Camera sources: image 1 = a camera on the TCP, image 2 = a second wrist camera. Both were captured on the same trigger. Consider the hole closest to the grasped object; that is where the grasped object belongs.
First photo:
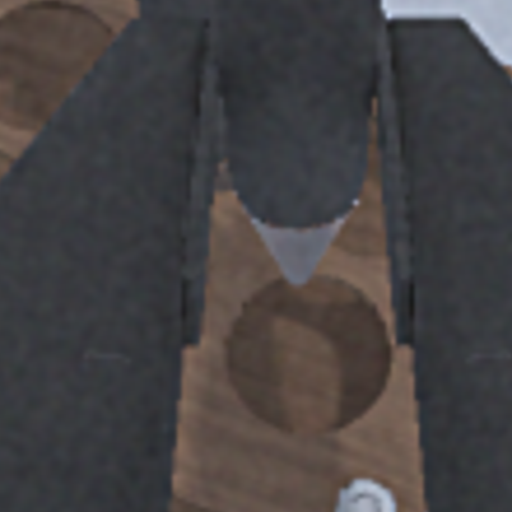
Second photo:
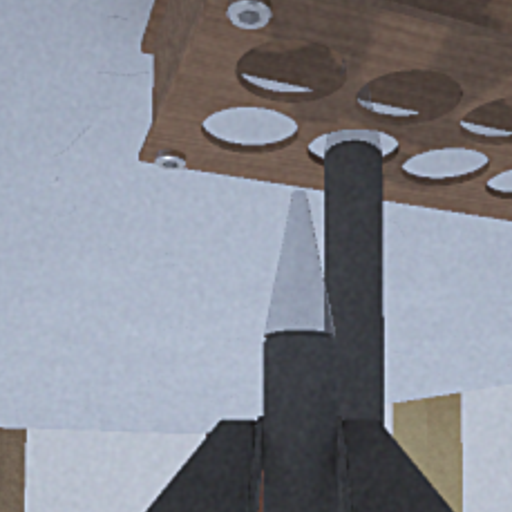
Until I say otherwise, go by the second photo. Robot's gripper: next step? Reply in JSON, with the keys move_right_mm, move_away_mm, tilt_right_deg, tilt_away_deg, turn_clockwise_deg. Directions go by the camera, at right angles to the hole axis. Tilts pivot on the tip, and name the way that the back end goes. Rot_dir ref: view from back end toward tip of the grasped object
{"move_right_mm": -1.2, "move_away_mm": -1.2, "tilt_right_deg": 0, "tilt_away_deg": 0, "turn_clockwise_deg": 0}
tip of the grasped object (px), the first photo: (297, 274)
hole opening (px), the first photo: (309, 351)
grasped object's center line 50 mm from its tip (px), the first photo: (297, 7)
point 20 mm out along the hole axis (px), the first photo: (310, 283)
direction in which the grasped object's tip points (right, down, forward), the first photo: [0.00, 0.51, 0.86]
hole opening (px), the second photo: (292, 73)
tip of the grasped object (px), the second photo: (299, 192)
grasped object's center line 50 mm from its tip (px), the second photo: (299, 502)
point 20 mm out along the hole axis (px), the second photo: (291, 193)
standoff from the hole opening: 19 mm
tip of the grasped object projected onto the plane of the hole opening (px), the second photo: (299, 77)
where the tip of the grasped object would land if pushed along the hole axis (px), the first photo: (297, 340)
